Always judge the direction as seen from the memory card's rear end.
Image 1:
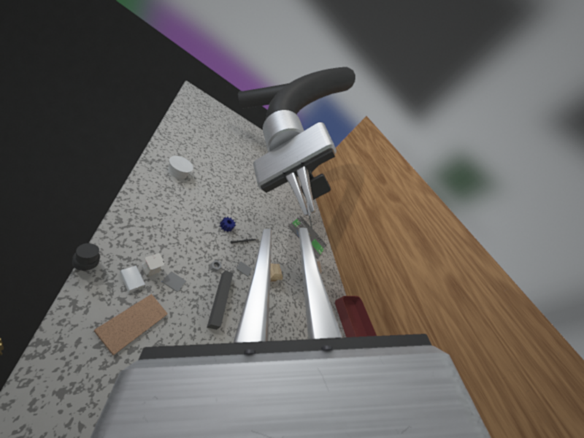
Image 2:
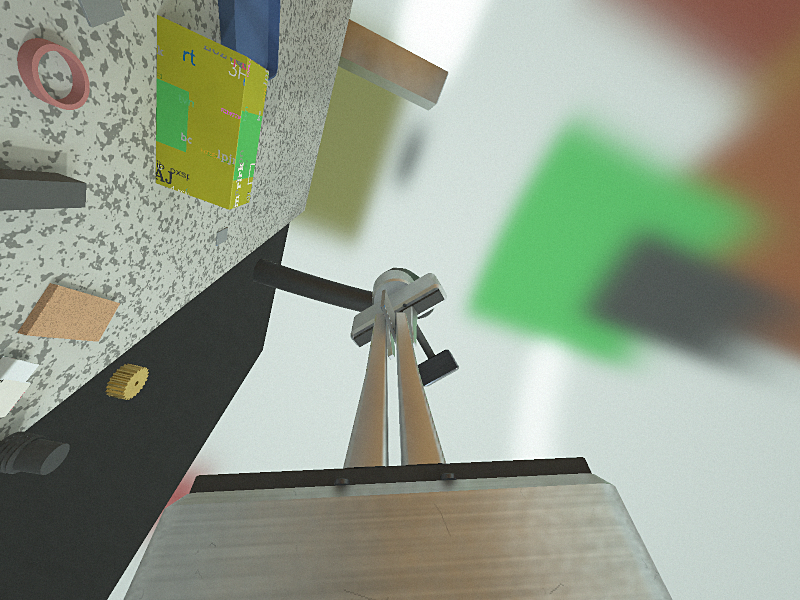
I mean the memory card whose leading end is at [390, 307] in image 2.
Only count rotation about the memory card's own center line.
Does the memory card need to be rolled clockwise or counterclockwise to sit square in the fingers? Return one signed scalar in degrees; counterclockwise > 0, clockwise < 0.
-19
